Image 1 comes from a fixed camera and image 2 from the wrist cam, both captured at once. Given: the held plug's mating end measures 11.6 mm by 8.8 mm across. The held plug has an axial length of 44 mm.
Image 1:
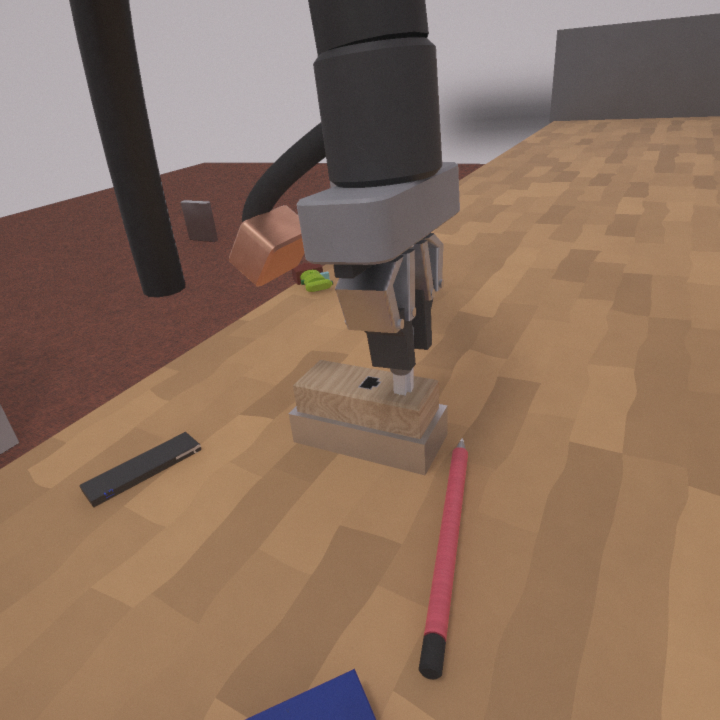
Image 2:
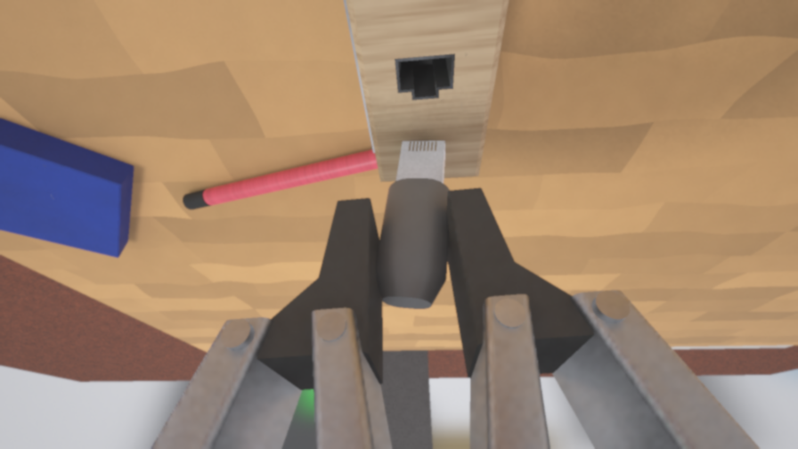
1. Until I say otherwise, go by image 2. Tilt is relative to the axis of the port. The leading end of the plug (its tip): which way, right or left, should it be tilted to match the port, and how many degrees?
Left, 8°
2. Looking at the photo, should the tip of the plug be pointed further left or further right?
It should be pointed further left.
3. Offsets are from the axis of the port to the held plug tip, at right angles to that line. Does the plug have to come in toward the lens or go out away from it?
in
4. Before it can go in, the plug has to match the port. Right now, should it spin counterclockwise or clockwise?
clockwise
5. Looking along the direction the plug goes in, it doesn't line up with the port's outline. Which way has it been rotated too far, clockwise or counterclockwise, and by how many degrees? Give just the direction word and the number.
counterclockwise 3
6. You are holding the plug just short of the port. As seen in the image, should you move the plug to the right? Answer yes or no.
Yes
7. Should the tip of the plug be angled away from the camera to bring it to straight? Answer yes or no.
yes
